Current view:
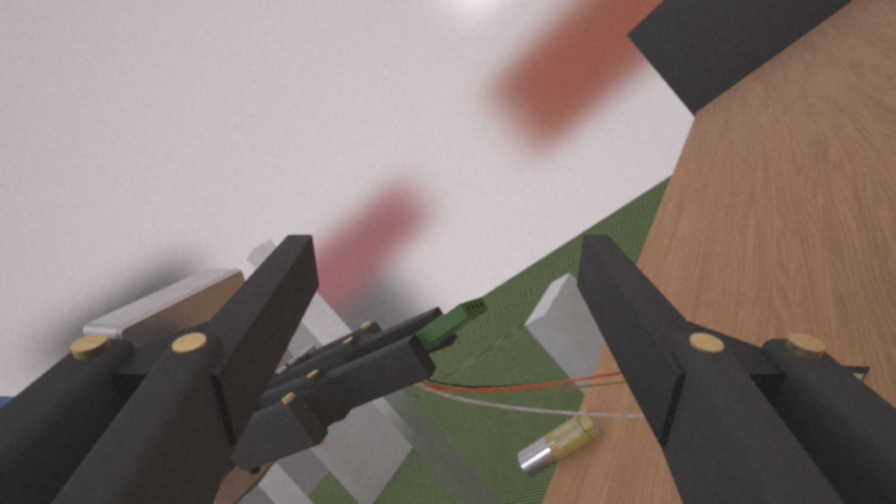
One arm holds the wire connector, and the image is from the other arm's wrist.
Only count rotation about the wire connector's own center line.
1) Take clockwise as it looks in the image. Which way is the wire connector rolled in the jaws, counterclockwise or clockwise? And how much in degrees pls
19 deg clockwise
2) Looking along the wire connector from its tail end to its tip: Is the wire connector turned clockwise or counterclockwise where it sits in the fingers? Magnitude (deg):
19 deg counterclockwise
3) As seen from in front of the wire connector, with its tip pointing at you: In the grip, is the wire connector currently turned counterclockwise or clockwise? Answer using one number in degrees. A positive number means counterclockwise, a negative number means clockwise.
-19
